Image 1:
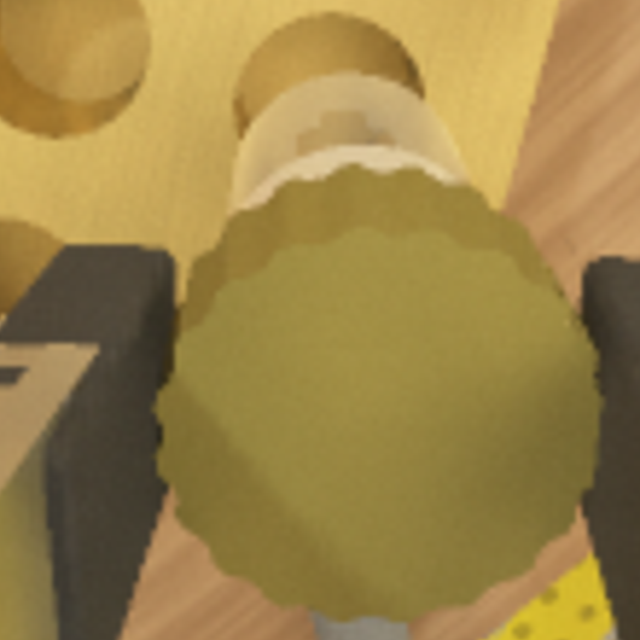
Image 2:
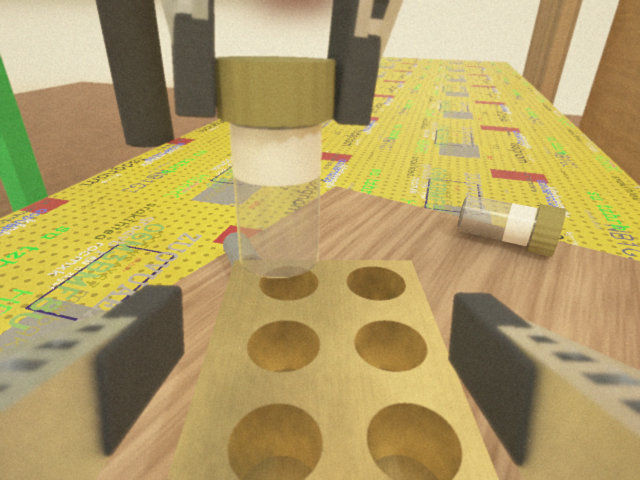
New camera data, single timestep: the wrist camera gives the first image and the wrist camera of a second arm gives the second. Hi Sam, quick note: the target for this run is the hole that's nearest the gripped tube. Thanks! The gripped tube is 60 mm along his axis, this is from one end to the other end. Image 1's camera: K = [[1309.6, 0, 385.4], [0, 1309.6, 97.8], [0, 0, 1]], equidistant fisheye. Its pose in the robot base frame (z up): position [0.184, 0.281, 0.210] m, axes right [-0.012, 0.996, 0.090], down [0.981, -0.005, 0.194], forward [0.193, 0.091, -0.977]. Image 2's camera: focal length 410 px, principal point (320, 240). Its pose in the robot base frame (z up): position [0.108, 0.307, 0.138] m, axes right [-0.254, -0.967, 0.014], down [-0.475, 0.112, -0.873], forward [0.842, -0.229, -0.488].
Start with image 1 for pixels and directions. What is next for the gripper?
Swing the gripped tube's back end 2.7 deg up in the image, pivoting on its tip. Move the gripped tube 1.1 mm up in the image. Then push it straight in.
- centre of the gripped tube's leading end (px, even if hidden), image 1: (347, 182)
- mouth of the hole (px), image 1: (330, 108)
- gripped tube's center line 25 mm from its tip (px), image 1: (358, 261)
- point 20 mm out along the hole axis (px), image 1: (338, 140)
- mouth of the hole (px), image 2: (283, 344)
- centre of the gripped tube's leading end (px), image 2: (279, 259)
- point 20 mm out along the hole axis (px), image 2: (282, 300)
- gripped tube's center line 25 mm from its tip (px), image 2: (277, 187)
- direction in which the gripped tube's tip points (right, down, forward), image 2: [-0.02, 0.90, 0.44]
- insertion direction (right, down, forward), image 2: [-0.01, 0.87, 0.49]
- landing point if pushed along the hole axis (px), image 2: (282, 342)
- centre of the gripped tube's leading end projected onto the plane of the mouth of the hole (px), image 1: (331, 115)
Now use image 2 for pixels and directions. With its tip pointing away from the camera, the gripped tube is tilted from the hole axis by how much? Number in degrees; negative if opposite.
-2.8
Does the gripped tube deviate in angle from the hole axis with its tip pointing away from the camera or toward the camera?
toward
